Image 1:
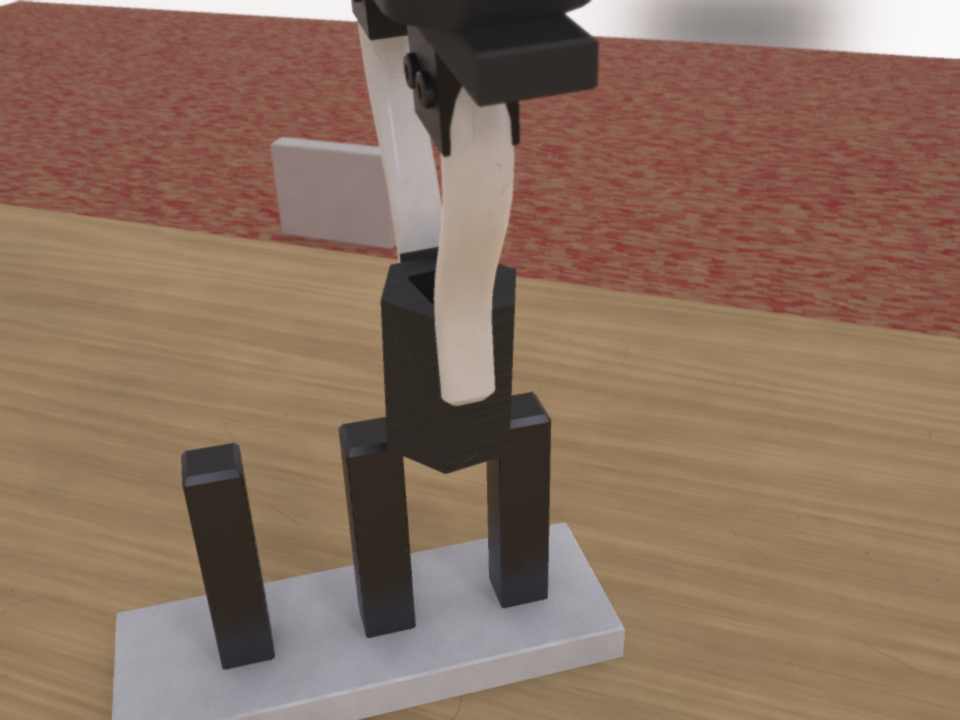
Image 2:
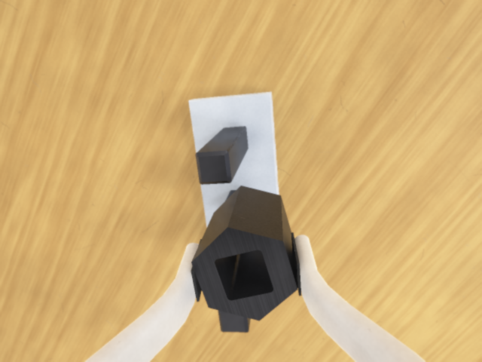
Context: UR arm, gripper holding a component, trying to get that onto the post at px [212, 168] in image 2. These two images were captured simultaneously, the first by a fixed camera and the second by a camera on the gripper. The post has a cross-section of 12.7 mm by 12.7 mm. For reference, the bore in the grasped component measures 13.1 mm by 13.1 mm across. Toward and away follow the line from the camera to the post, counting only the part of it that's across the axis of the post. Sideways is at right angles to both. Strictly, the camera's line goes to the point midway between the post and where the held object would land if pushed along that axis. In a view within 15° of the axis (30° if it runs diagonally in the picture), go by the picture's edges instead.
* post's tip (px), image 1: [517, 406]
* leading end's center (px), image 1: [450, 431]
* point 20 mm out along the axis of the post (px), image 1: [517, 330]
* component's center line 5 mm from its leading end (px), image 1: [450, 412]
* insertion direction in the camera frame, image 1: [0.02, 0.86, 0.51]
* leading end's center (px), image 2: [252, 221]
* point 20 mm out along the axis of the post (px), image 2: [199, 186]
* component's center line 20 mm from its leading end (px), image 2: [248, 247]
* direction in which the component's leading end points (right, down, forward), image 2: [0.10, -0.29, 0.95]
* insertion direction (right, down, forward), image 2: [0.13, -0.32, 0.94]
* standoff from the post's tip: 0.6 cm
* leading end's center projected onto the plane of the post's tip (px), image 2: [254, 215]
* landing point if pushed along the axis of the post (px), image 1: [451, 454]
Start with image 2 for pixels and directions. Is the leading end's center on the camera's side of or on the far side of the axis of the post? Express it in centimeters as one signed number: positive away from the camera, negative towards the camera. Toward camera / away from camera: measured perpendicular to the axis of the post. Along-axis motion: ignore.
1.0
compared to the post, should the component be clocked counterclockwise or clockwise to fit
clockwise
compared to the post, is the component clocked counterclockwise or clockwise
counterclockwise
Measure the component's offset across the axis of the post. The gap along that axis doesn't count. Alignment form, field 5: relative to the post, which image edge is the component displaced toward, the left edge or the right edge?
Right edge
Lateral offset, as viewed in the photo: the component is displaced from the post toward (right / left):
Right
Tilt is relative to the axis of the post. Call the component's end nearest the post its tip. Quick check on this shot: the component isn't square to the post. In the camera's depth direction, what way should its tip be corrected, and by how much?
Toward the camera, 2°
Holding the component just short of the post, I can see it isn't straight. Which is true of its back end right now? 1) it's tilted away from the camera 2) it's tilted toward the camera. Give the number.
2
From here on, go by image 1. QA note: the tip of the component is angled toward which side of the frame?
Left
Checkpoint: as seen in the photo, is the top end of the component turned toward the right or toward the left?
right
